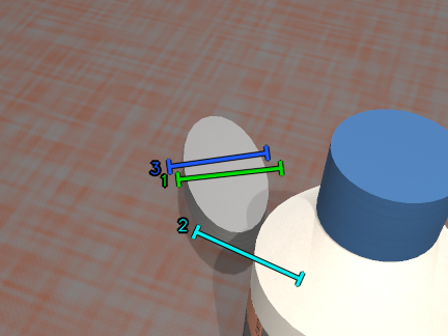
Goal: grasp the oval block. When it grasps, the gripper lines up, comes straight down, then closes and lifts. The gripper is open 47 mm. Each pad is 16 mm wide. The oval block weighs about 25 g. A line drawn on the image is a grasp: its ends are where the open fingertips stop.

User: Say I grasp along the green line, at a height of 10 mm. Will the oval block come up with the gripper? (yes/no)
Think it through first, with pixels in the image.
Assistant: Open fingertips: [178, 179] and [281, 168]
Way in: clear.
The fingers overlap it by 3 mm from their tips.
Width at the pads: 35 mm
Once gripped, the pads press on it head-on.
Weight: about 25 g
Center of mass: [224, 180], 0 mm horizontally from the middle of where it's gripped
The pads can hold that.
Answer: yes
